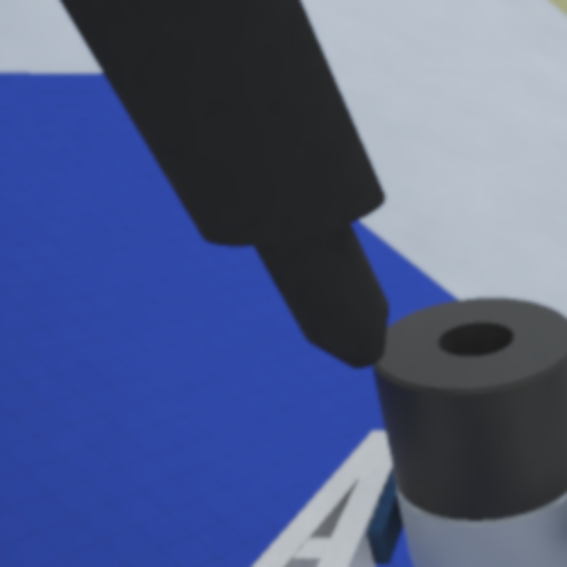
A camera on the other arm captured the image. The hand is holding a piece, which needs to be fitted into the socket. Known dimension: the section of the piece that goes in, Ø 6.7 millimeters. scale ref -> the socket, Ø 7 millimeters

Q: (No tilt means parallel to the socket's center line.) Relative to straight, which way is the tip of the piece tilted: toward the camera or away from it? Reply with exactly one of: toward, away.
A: away

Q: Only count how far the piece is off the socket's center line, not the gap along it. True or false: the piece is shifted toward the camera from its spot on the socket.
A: True

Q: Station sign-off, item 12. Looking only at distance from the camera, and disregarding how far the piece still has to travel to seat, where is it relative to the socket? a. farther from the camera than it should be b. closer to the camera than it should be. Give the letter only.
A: b

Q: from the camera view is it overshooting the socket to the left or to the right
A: to the left

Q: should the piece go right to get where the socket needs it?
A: yes

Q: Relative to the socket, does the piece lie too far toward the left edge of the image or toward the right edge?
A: It lies too far toward the left edge.

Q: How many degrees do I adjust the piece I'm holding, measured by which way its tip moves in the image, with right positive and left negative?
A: -12°

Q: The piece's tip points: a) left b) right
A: b
